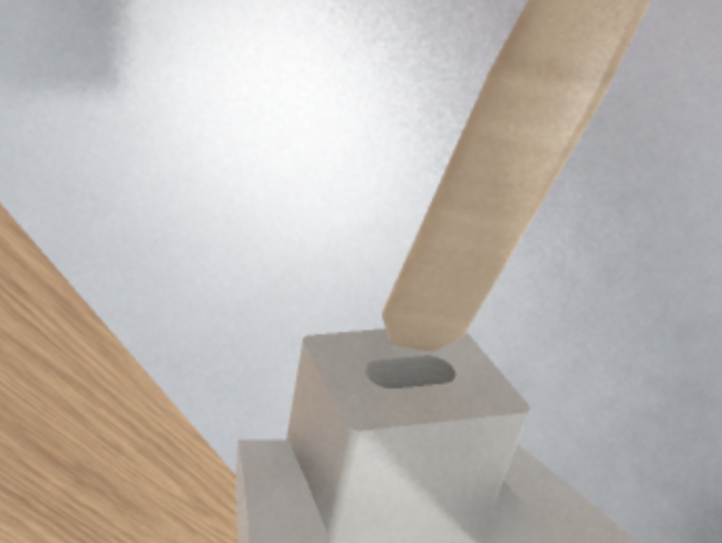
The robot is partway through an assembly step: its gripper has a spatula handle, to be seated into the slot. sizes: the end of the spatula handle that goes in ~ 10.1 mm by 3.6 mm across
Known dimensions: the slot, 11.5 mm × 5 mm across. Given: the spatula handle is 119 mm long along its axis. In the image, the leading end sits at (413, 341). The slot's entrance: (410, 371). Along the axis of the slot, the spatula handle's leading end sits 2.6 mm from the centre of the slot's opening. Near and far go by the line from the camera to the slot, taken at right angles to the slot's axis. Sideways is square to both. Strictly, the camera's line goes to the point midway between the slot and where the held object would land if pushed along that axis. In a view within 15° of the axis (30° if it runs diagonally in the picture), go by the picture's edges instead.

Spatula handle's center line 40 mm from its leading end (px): (548, 78)
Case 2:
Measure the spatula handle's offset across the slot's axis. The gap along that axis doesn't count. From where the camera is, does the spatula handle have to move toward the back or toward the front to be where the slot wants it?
front
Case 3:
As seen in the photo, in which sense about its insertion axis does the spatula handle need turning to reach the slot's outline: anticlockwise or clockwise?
anticlockwise
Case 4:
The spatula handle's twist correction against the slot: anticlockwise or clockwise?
The twist correction is anticlockwise.
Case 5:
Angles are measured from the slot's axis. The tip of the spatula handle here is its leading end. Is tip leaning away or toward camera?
away
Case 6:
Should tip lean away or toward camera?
toward
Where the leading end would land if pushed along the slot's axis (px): (409, 357)
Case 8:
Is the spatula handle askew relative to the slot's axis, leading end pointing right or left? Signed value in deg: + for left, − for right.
8
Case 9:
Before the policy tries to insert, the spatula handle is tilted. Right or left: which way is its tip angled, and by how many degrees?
Left, 8 degrees
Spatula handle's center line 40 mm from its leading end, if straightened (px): (491, 33)
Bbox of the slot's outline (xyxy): [365, 355, 455, 388]
